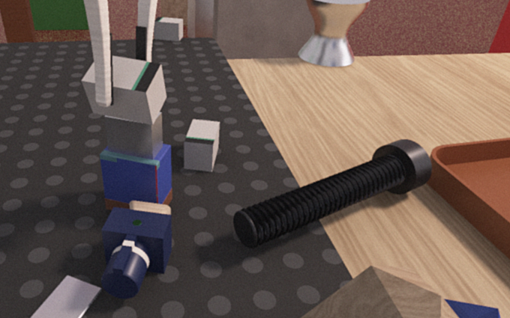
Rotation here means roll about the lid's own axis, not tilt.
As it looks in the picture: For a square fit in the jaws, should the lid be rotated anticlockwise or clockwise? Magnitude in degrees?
10° clockwise
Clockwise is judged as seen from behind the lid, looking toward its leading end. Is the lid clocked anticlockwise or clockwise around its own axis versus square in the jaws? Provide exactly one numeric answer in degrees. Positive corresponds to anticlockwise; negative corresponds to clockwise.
10
